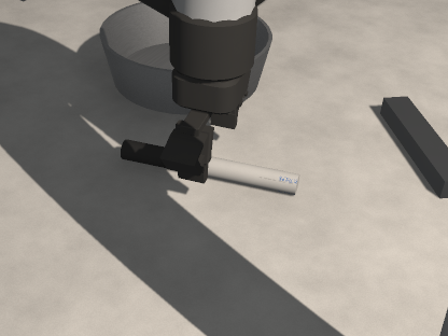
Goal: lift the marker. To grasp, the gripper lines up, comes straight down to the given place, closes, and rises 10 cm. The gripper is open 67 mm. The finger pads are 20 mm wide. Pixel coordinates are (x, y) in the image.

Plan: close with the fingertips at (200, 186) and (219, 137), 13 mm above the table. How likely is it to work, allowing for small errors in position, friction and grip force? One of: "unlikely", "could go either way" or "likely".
could go either way
